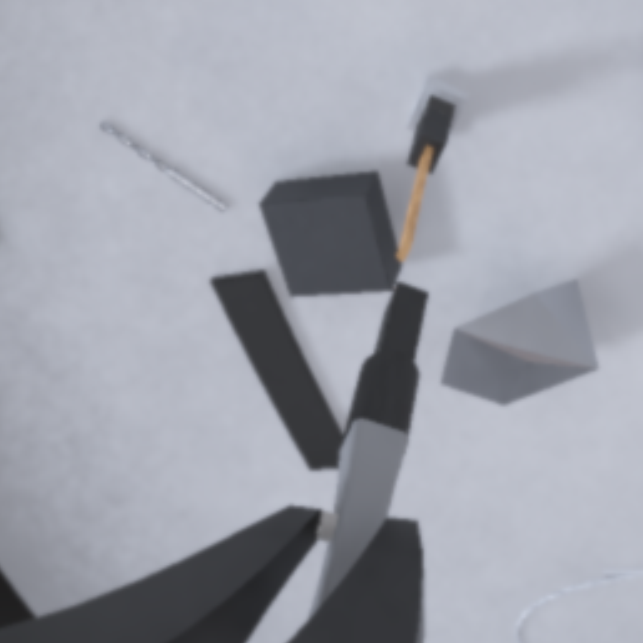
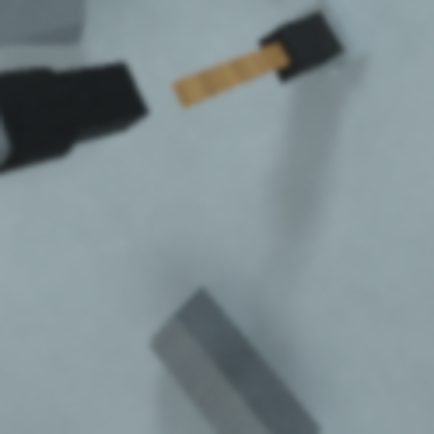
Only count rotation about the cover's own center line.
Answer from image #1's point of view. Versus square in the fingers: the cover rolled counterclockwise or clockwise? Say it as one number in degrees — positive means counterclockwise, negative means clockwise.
-26
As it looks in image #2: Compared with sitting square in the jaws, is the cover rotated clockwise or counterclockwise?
Clockwise
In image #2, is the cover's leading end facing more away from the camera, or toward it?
Away
